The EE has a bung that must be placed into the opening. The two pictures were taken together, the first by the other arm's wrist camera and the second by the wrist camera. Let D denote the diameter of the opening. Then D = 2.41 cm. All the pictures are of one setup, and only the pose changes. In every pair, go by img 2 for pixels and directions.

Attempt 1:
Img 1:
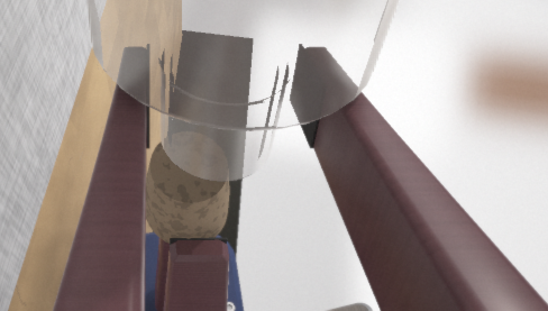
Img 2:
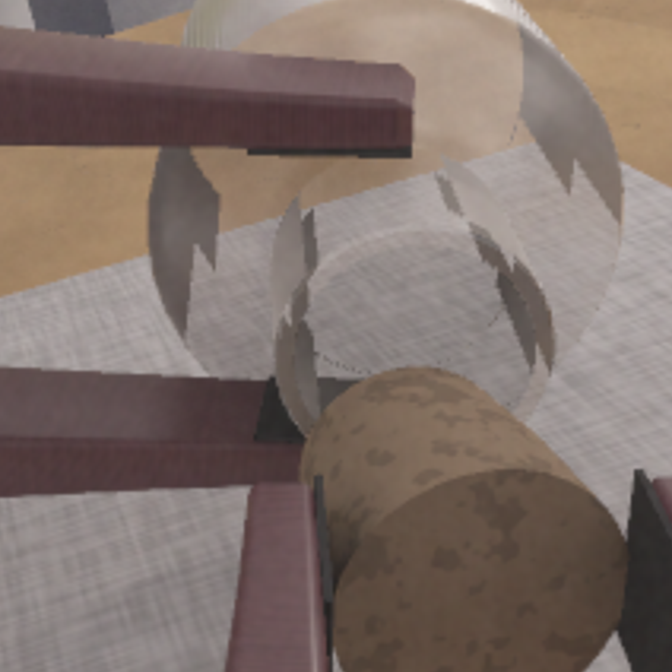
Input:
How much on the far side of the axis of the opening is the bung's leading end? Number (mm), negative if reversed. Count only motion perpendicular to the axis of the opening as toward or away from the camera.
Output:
+5.9
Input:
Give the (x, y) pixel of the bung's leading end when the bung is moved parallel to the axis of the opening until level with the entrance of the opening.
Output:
[395, 416]
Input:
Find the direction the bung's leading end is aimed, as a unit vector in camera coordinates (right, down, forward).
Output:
[-0.18, -0.45, 0.87]
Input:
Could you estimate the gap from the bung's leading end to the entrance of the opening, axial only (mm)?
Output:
9.3 mm

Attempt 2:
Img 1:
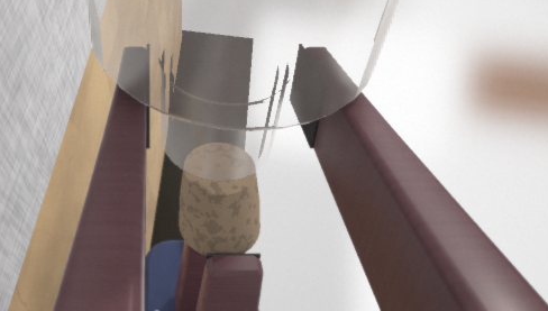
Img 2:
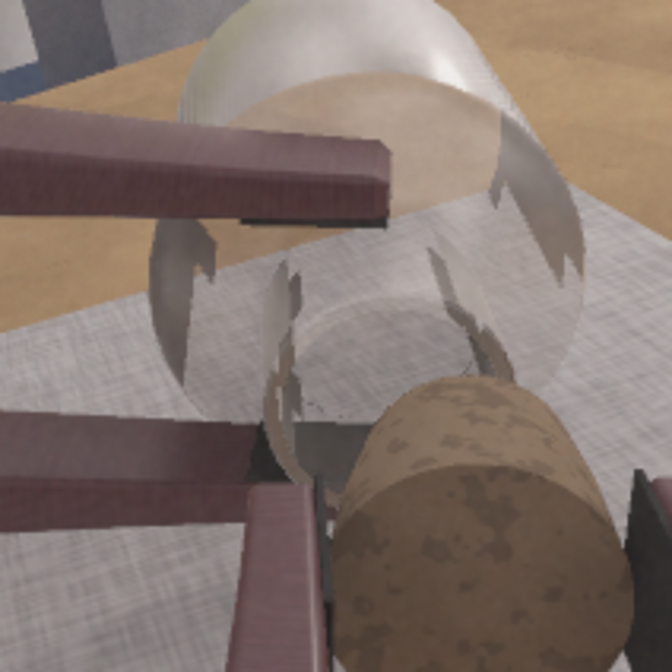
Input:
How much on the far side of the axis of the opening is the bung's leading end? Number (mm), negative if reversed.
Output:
-1.9
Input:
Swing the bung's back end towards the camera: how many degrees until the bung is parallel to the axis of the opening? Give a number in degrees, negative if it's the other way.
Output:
-5
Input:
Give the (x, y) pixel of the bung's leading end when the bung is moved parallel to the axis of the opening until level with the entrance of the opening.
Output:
[442, 382]
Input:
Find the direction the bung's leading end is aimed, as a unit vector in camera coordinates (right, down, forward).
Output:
[0.11, -0.41, 0.91]
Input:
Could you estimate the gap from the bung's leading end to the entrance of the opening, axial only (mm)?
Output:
19.3 mm

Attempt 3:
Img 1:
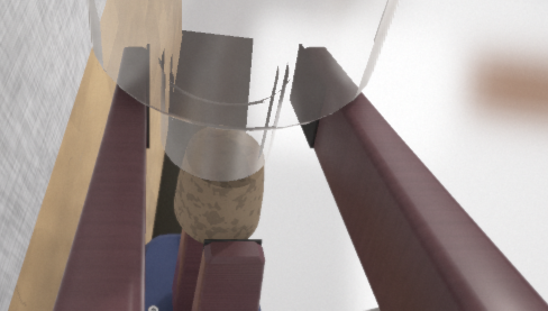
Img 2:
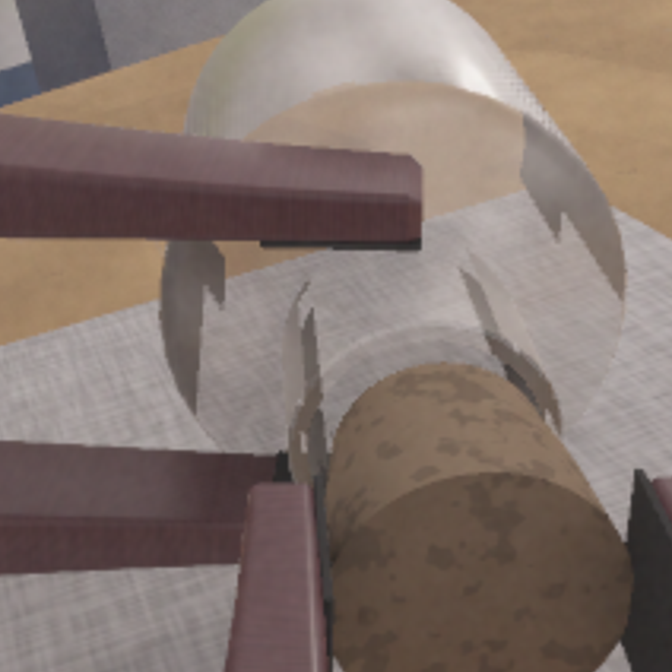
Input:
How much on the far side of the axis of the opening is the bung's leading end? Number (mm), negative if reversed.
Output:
-3.0
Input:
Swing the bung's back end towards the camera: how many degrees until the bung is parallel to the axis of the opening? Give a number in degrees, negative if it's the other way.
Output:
+1
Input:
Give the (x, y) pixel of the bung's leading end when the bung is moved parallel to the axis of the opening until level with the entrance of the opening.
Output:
[427, 421]
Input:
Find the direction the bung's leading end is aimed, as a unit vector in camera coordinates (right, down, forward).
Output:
[-0.03, -0.48, 0.88]
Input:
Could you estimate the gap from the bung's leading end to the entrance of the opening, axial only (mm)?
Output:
7.3 mm

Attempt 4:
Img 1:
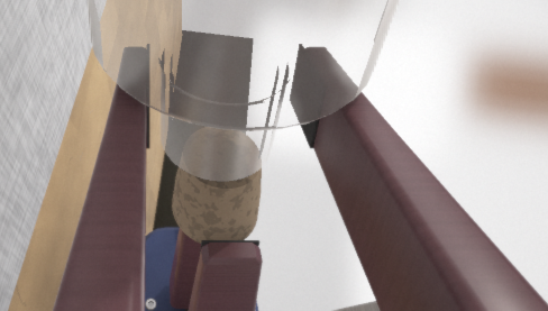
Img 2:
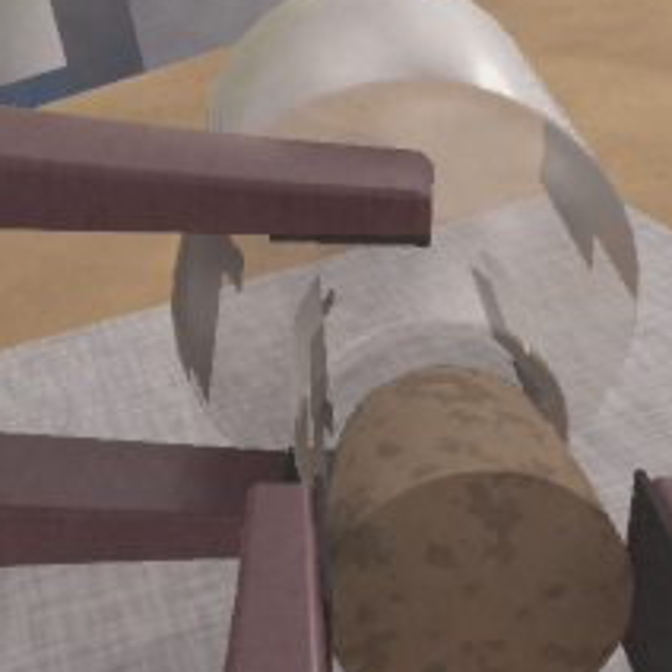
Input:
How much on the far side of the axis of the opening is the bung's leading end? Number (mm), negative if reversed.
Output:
-2.2
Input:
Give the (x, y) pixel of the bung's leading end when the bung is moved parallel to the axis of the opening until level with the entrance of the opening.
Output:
[433, 423]
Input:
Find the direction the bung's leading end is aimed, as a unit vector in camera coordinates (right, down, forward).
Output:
[-0.01, -0.46, 0.89]
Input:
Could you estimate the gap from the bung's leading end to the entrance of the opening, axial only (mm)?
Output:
7.6 mm

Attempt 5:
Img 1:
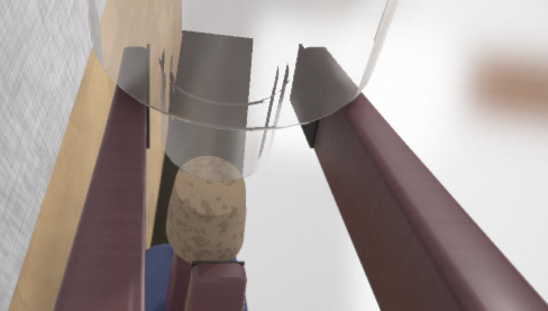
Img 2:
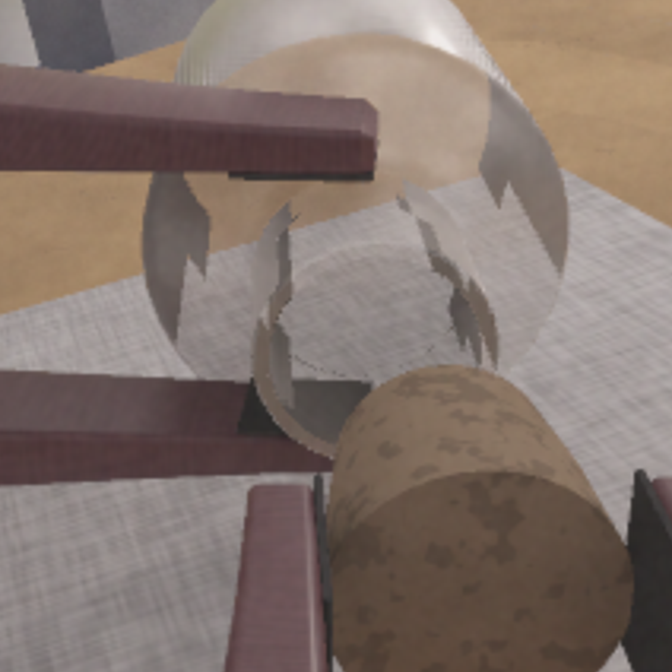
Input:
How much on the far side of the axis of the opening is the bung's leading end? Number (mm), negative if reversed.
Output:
0.0
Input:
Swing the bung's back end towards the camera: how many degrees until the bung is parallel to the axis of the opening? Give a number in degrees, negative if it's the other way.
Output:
0
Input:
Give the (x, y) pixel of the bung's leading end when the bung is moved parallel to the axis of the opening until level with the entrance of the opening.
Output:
[413, 349]
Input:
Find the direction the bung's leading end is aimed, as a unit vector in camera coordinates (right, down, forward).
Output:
[-0.01, -0.46, 0.89]
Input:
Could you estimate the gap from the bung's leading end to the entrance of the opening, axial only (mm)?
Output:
25.3 mm

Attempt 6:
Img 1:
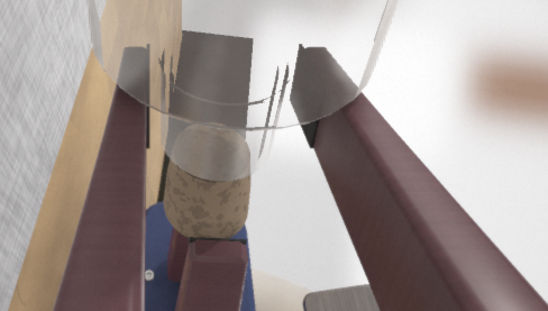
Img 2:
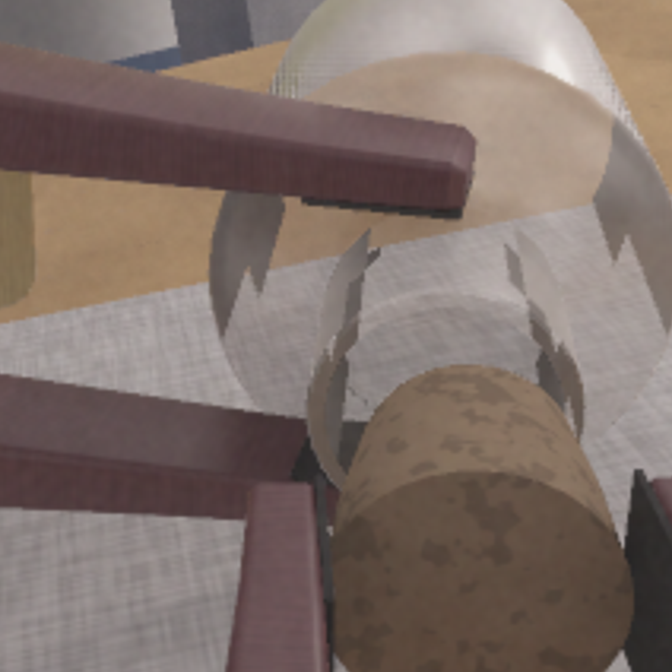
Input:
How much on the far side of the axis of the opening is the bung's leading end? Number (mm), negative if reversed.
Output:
+0.4
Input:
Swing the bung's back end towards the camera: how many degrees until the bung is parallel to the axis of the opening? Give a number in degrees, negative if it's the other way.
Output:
0
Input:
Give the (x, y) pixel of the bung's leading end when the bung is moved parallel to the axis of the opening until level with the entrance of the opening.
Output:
[464, 420]
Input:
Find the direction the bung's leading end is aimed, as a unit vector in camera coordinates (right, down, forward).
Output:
[0.10, -0.46, 0.88]
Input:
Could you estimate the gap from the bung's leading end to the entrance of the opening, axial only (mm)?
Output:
8.1 mm
